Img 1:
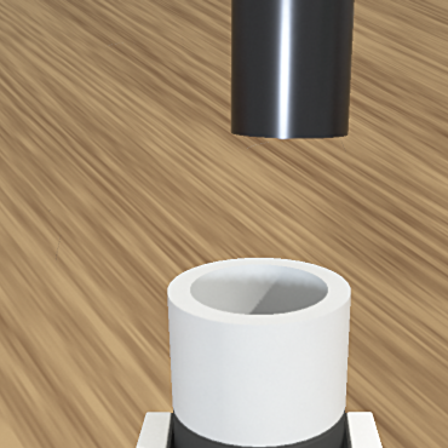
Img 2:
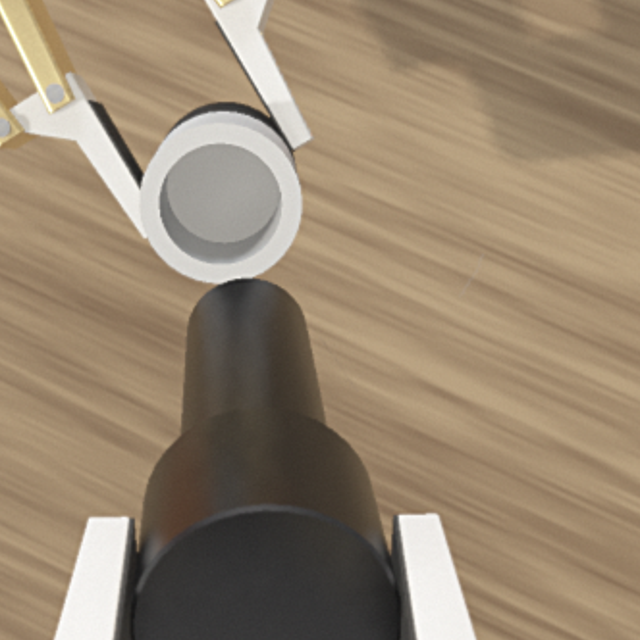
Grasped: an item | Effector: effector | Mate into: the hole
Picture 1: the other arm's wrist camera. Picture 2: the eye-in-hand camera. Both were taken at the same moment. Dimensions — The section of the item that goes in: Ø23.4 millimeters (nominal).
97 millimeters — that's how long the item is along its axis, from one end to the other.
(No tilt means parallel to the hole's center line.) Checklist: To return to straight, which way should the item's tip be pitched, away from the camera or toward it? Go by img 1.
The tip should be pitched 5° away from the camera.
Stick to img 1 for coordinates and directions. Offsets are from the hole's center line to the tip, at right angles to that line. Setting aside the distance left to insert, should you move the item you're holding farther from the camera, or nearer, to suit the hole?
Nearer
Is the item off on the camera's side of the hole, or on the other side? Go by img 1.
the other side
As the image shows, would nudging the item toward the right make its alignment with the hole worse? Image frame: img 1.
Yes
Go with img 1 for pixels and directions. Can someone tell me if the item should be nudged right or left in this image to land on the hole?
It should be nudged left.
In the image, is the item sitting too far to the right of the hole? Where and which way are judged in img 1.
Yes
